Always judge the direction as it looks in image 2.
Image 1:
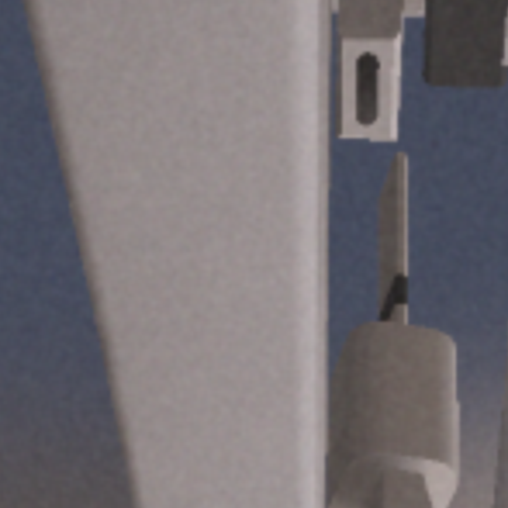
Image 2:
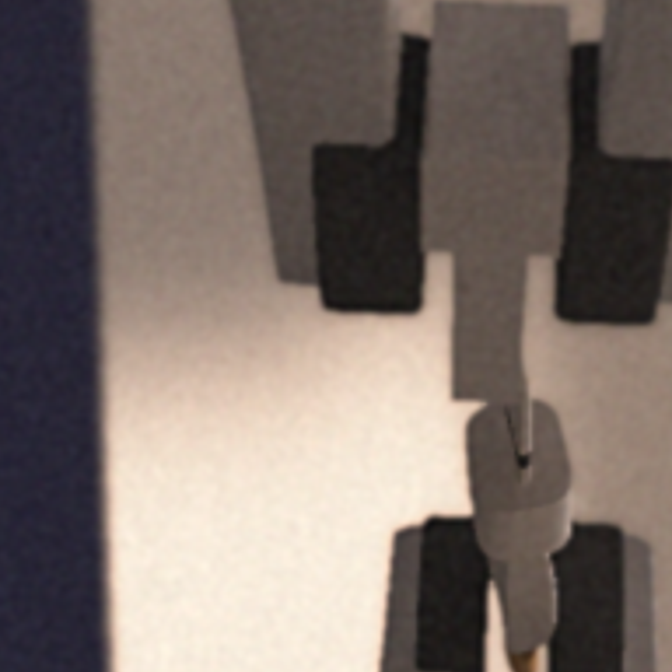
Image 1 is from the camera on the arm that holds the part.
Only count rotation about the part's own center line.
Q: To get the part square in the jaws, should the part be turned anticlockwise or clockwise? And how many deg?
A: Clockwise, 13.7°

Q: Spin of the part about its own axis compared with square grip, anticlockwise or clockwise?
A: Anticlockwise

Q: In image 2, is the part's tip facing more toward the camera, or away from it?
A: Toward
